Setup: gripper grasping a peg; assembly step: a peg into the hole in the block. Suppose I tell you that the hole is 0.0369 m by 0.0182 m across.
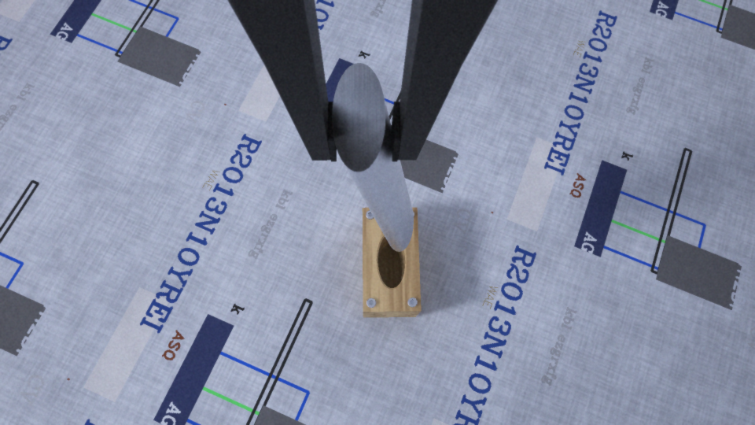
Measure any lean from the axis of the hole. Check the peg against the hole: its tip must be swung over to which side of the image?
Left
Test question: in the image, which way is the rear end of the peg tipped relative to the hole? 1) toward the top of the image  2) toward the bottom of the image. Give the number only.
2
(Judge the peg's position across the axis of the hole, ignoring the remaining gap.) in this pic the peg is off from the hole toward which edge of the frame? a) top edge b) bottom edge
a
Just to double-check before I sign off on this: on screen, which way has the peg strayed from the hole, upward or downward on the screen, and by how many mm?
Upward, 6 mm
